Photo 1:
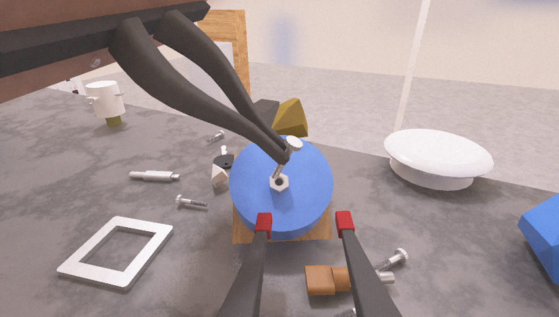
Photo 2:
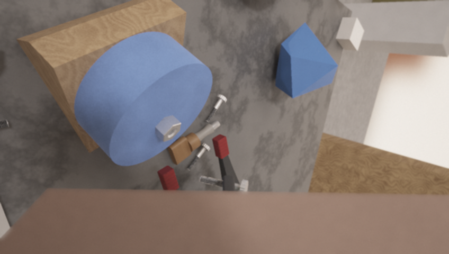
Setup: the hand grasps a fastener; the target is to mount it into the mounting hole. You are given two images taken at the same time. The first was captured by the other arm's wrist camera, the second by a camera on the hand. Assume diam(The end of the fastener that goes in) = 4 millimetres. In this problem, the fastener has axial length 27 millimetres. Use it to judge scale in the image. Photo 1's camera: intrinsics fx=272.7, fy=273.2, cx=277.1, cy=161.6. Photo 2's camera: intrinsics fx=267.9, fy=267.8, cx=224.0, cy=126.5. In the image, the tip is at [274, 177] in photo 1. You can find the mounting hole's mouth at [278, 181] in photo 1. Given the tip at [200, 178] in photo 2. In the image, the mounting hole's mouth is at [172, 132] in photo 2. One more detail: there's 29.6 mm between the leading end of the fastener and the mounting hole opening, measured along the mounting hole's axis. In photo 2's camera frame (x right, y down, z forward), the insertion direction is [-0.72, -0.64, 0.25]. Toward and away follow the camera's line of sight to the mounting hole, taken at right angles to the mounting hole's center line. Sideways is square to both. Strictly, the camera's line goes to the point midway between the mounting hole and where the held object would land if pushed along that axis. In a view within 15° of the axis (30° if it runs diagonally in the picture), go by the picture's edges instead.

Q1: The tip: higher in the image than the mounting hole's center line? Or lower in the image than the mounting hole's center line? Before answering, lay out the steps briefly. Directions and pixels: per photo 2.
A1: Tip at [200, 178], mounting hole at [172, 132]
Gap along the axis ≈ 29.6 mm
Pushed straight in, it lands at [166, 145]
Its miss has a component of 13.0 px down in the image
Scale that way ≈ 1.7 px/mm
Offset = 13.0 / 1.7 = 7.6 mm
Answer: lower

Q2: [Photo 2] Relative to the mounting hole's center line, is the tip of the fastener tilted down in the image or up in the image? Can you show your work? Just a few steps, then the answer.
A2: Tip at [200, 178]
20 mm back along its center line: [233, 186]
If it were straight, that would be at [225, 203]
The difference has a component of 18.0 px up in the image
At about 1.81 px/mm, that's 18.0 / 1.81 = 9.9 mm
Its back end leans asin(9.9 / 20) = 30° that way, so its tip points down in the image
Answer: down

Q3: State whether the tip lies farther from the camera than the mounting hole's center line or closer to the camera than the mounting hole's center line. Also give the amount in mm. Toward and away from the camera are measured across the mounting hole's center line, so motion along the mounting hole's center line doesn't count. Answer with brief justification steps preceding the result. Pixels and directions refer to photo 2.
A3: Photo 2: tip at [200, 178], mounting hole at [172, 132]
Photo 1: tip at [274, 177], mounting hole at [278, 181]
Let g be the gap along the axis, d the offset away from photo 2's camera, and s the offset downward in photo 2
s ≈ 7.6 mm
In photo 2 it looks 30.3 mm out along the axis: 0.93 g + 0.37 d - 0.01 s = 30.3
In photo 1 it looks 2.1 mm out along the axis: 0.4 g - 0.8 d - 0.45 s = 2.1
Solving: g = 29.5 mm, d = 7.9 mm
Answer: farther, 7.9 mm
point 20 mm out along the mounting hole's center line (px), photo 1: [279, 168]
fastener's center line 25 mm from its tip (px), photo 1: [292, 144]
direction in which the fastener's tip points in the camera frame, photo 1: [-0.39, 0.71, 0.58]
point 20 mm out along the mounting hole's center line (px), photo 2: [196, 155]
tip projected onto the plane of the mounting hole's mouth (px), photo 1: [273, 195]

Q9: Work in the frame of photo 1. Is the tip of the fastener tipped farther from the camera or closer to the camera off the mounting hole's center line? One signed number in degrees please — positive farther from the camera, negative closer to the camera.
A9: -24

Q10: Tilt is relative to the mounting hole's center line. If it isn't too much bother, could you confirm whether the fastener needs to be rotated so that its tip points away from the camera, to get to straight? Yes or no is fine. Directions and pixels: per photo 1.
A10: Yes

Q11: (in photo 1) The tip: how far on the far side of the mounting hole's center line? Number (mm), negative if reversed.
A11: -10.5
